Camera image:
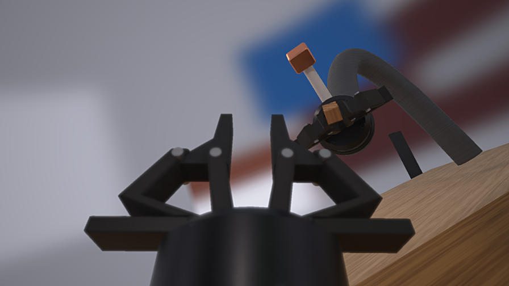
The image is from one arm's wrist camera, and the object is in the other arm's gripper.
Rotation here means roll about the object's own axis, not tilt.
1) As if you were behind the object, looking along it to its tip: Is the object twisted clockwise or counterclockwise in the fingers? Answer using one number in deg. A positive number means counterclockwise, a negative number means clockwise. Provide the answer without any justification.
13.1
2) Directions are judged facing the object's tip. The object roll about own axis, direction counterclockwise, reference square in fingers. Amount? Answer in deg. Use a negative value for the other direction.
-13.1
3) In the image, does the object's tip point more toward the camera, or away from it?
Toward
